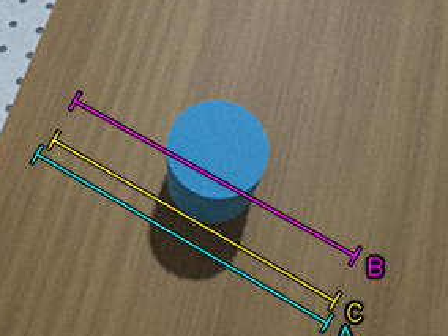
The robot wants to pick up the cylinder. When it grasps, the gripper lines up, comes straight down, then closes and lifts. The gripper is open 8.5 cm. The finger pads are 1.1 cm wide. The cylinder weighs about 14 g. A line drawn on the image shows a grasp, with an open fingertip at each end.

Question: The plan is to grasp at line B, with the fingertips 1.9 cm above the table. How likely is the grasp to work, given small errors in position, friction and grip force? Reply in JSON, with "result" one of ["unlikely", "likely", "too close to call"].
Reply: {"result": "likely"}
